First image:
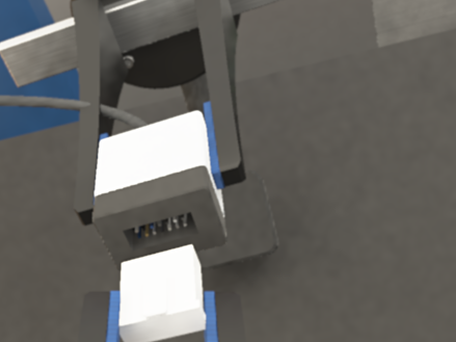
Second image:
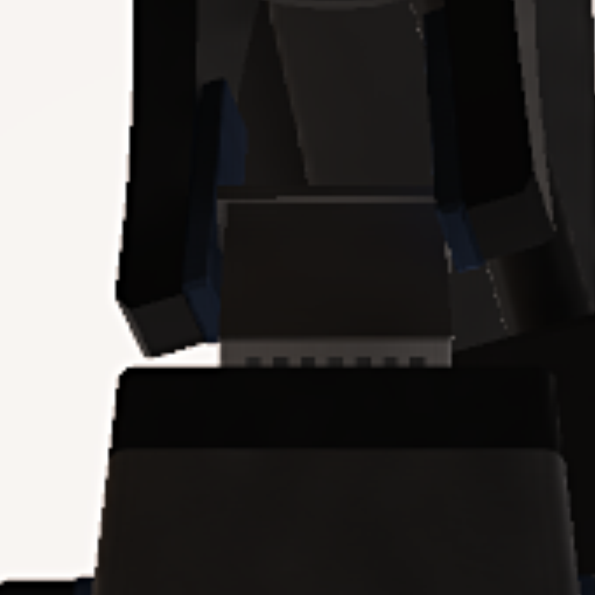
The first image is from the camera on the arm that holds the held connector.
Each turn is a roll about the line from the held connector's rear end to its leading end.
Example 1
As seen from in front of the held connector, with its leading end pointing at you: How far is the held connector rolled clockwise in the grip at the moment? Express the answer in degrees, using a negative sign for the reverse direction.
+18.9
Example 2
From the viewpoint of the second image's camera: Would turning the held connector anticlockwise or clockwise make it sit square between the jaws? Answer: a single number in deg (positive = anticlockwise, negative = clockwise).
+18.9
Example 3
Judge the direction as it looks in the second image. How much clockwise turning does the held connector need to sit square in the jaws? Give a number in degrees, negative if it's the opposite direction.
-18.9
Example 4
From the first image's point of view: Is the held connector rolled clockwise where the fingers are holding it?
No
